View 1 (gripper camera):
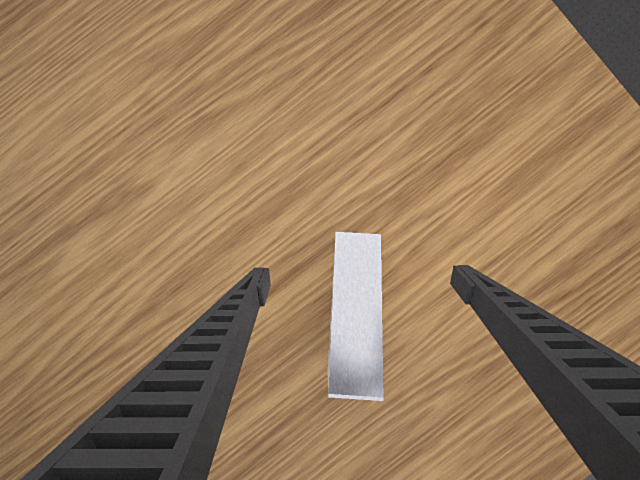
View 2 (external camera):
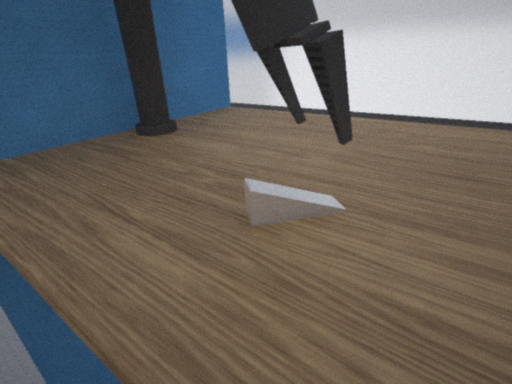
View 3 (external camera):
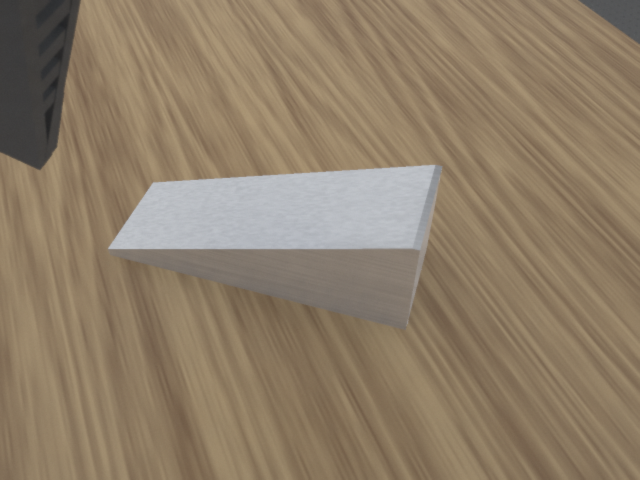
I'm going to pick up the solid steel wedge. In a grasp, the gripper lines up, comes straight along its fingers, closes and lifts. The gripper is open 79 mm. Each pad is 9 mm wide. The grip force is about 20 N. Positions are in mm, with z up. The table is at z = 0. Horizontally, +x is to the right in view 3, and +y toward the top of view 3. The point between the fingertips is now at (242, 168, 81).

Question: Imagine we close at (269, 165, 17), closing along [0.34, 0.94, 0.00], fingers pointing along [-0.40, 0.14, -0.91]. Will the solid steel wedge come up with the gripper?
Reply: Yes
